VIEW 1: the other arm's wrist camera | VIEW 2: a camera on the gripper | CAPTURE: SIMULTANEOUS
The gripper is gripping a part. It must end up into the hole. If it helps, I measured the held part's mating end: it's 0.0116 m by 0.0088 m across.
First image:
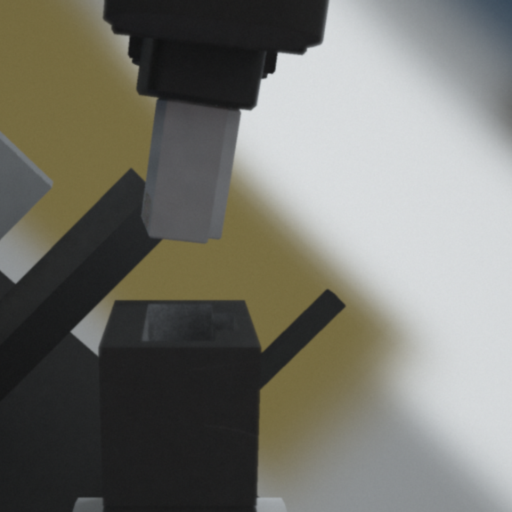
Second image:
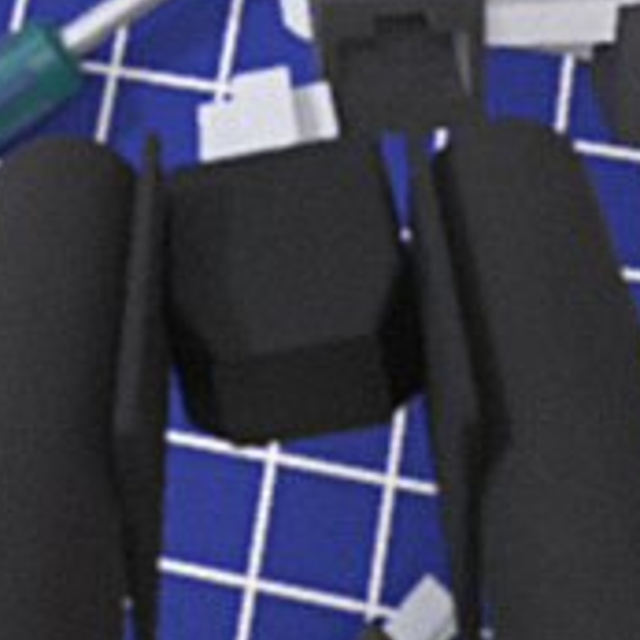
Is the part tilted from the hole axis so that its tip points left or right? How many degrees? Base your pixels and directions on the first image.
Left, 8°

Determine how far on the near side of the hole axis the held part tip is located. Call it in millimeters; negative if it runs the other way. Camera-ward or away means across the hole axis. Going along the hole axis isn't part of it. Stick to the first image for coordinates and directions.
-12.9

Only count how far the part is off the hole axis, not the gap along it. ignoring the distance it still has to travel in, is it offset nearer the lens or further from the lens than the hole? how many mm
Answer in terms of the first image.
further from the lens, 12.9 mm

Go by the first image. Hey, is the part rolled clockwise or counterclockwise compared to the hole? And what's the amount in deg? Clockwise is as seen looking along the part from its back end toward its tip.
Counterclockwise, 8°

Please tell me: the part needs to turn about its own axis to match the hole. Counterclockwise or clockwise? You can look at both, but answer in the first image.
Clockwise

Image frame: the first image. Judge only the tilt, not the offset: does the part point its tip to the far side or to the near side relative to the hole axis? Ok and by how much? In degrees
Far side, 1°
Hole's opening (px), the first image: (179, 321)
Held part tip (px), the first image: (171, 230)
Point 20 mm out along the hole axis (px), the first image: (179, 120)
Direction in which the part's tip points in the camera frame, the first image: [-0.14, 0.96, 0.22]
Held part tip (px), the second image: (269, 126)
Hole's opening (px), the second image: (403, 67)
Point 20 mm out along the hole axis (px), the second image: (430, 196)
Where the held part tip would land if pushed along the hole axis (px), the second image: (266, 83)
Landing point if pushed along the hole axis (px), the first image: (172, 288)

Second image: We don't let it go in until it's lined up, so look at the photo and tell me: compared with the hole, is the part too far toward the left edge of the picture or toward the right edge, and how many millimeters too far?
Toward the left edge, 13.0 mm

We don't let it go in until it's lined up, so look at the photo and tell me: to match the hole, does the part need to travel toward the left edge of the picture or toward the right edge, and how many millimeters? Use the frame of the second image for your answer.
Toward the right edge, 13.0 mm
